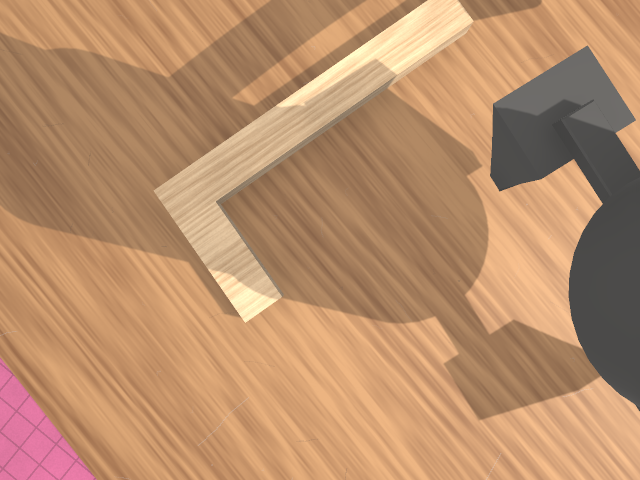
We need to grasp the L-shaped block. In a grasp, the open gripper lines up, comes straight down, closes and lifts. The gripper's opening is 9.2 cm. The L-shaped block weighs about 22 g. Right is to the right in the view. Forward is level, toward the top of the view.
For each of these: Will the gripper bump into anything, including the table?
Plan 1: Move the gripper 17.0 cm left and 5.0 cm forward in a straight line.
No
